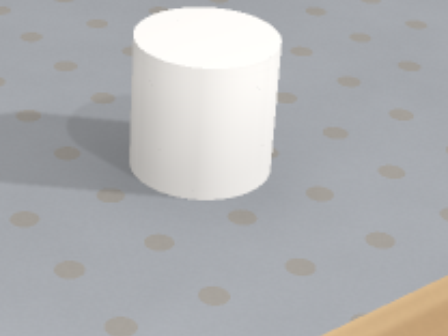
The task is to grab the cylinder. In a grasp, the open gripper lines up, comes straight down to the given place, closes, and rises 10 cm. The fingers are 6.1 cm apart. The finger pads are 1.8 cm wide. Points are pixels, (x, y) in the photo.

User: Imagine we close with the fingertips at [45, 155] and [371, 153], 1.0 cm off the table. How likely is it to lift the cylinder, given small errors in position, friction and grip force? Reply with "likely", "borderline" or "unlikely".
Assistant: borderline
